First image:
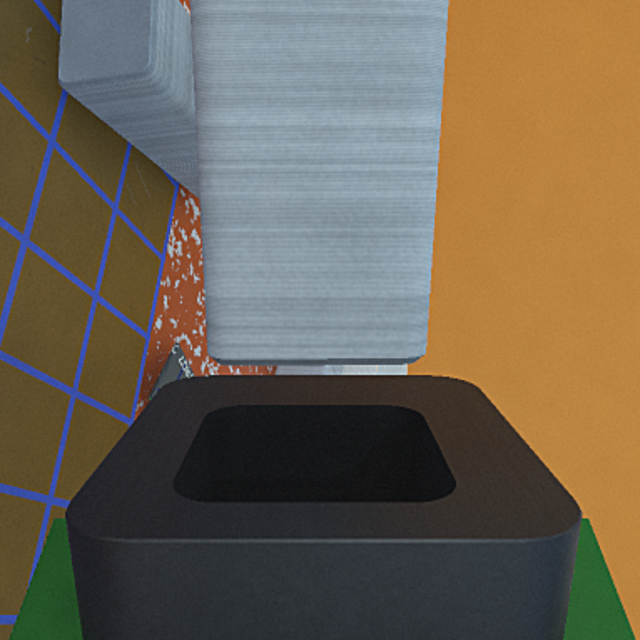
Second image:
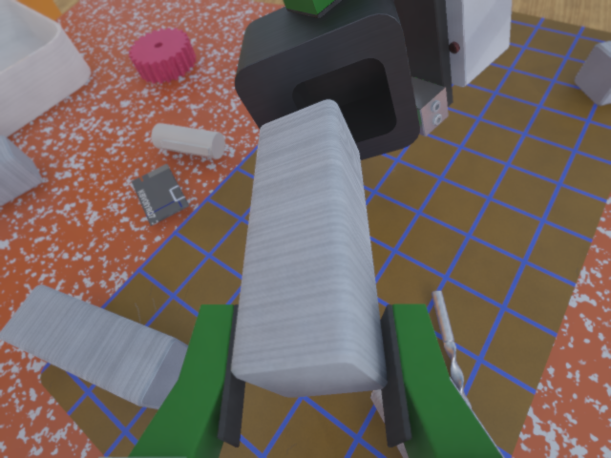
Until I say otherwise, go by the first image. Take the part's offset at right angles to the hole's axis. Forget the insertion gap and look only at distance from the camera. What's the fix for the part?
Move it toward the camera.
